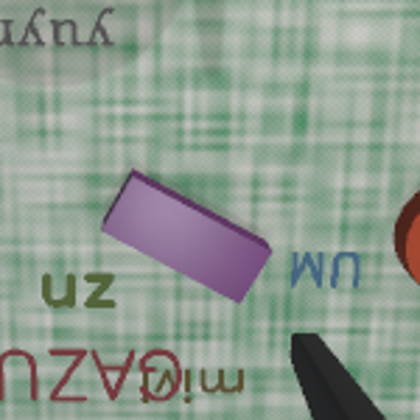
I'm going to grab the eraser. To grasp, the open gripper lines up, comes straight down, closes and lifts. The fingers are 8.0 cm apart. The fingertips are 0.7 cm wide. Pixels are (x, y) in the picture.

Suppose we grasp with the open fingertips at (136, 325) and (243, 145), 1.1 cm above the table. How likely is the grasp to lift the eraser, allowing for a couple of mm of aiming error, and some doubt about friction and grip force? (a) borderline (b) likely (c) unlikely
a
